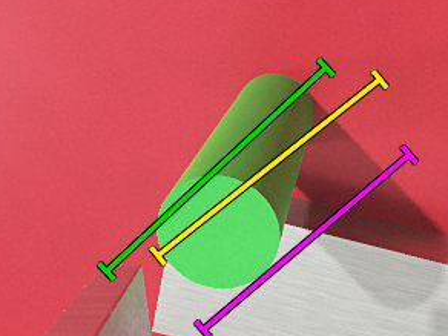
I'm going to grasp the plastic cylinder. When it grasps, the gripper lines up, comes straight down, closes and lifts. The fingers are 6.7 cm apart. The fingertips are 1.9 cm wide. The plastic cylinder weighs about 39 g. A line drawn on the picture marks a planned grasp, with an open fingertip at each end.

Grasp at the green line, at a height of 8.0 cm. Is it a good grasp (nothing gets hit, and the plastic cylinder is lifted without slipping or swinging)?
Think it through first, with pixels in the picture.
Open fingertips: (106, 271) and (325, 67)
Way in: clear.
The fingers overlap it by 1.6 cm from their tips.
Width at the pads: 2.3 cm
Once gripped, the pads press on it head-on.
Weight: about 39 g
Center of mass: (253, 158), 0.6 cm horizontally from the middle of where it's gripped
The pads can hold that.
Answer: Yes.
